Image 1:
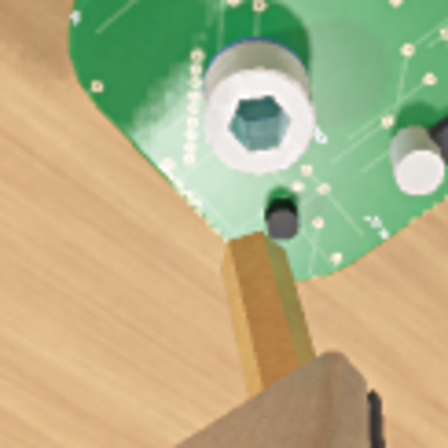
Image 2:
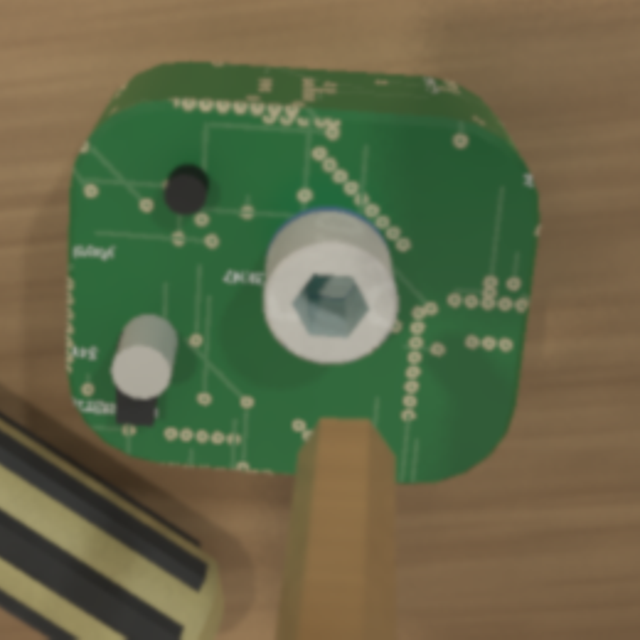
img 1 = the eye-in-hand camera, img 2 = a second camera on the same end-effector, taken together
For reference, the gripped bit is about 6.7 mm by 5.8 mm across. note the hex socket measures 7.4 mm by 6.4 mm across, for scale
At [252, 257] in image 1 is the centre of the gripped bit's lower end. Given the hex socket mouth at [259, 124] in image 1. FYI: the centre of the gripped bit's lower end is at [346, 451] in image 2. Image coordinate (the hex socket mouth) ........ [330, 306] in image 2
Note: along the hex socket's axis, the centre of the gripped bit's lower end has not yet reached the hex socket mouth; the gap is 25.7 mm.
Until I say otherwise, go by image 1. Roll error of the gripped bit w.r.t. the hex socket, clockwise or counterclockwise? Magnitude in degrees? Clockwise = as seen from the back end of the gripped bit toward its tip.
6° counterclockwise

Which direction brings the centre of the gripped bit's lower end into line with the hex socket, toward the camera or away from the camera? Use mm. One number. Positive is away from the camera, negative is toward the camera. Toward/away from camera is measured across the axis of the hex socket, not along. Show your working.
Image 1: tip at [252, 257], hex socket at [259, 124]
Image 2: tip at [346, 451], hex socket at [330, 306]
Let g be the gap along the axis, d the offset away from image 1's camera, and s the offset to the right in image 1
s ≈ -2.1 mm
In image 1 it looks 12.3 mm out along the axis: 0.44 g + 0.9 d + 0.01 s = 12.3
In image 2 it looks 9.9 mm out along the axis: 0.47 g - 0.59 d + 0.66 s = 9.9
Solving: g = 25.5 mm, d = 1.2 mm
Final answer: -1.2

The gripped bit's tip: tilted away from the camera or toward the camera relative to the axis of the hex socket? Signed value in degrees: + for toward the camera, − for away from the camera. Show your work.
Tip at [252, 257]
10 mm back along its center line: [267, 316]
If it were straight, that would be at [257, 314]
The difference has a component of 3.3 px away from the camera
At about 9.06 px/mm, that's 3.3 / 9.06 = 0.4 mm
Its back end leans asin(0.4 / 10) = 2° that way, so its tip points toward the camera
Final answer: 2

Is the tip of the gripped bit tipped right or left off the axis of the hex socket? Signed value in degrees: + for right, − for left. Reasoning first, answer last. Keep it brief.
Tip at [252, 257]
10 mm back along its center line: [267, 316]
If it were straight, that would be at [257, 314]
The difference has a component of 10.1 px right
At about 10.84 px/mm, that's 10.1 / 10.84 = 0.9 mm
Its back end leans asin(0.9 / 10) = 5° that way, so its tip points left
Final answer: -5

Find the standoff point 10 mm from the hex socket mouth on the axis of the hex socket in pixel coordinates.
[264, 166]

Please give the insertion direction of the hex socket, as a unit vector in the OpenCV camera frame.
[-0.08, -0.68, 0.73]

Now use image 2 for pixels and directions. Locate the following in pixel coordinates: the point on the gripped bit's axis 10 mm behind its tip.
[340, 558]

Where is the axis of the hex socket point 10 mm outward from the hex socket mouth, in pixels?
[334, 362]

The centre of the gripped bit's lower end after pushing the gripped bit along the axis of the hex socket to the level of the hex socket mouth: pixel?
[334, 282]

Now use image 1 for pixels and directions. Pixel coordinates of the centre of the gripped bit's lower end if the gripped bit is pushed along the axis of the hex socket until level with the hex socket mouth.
[242, 136]
